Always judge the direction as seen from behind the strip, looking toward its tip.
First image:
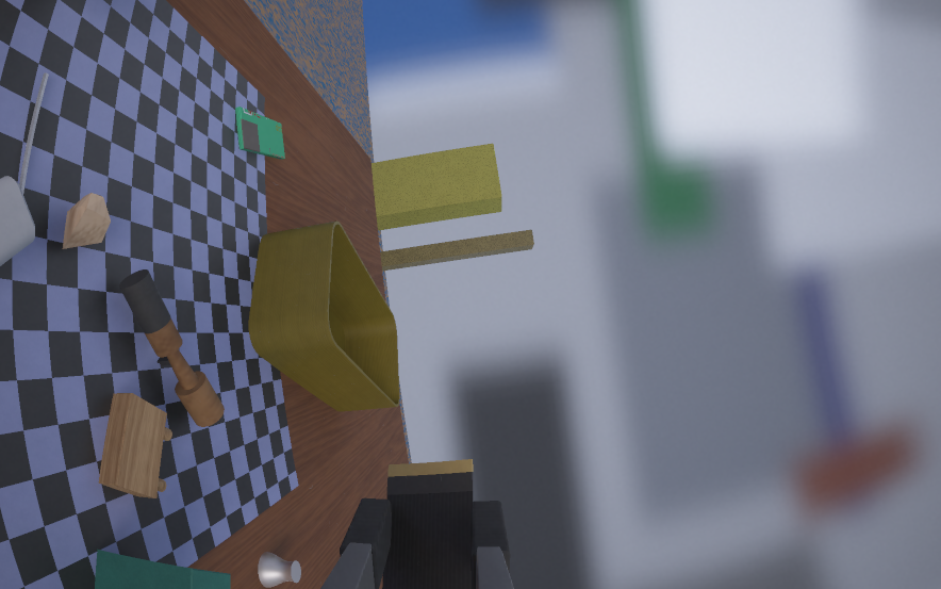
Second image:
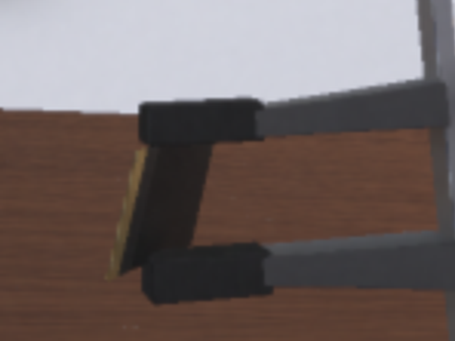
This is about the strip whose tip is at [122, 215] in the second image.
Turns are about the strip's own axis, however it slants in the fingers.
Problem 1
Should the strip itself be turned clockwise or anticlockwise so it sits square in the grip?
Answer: clockwise
